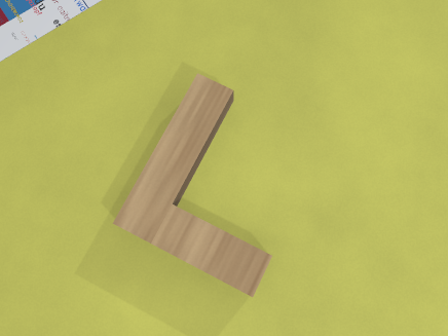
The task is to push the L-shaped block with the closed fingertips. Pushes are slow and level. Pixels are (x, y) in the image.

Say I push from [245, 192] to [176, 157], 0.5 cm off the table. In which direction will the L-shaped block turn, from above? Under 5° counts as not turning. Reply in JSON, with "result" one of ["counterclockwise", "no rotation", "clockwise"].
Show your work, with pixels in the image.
In the image, it goes mostly left.
The center of mass is at [190, 192].
The push's line passes above the center of mass.
Pushing left, above the center of mass, turns it counterclockwise.
Answer: {"result": "counterclockwise"}
